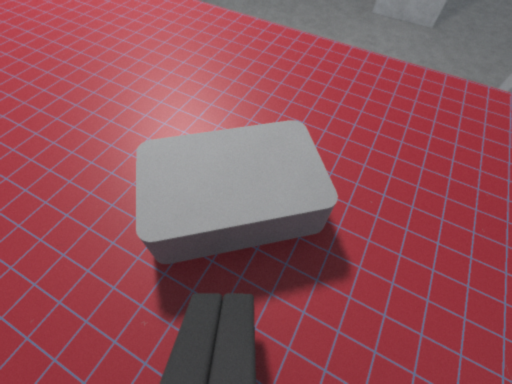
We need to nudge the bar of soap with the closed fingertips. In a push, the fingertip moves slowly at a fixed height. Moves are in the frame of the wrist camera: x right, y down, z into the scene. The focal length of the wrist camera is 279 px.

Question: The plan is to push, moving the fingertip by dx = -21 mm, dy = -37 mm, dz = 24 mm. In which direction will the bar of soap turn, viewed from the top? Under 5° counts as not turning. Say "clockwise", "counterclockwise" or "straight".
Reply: clockwise

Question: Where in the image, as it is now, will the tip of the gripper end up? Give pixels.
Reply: (186, 215)

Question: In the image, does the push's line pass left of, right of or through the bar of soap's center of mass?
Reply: Left of it
